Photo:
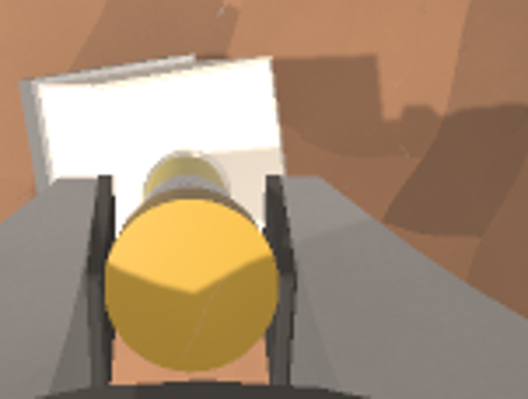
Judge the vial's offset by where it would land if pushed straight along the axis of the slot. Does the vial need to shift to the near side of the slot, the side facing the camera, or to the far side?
far
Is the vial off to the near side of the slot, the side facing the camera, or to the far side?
near
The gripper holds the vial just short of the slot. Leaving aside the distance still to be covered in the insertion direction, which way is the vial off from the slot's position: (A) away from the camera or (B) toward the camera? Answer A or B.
B
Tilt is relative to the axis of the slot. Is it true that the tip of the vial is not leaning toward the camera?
Yes
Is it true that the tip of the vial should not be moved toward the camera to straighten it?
No
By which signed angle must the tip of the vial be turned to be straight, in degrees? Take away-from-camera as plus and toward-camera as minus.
-17°
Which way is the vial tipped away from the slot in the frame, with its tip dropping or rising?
rising
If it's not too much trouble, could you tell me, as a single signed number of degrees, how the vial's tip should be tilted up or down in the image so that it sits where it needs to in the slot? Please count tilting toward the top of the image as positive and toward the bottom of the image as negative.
-5°
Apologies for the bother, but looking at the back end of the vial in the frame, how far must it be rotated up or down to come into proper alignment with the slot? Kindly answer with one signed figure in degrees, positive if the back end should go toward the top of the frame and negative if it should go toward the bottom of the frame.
+5°
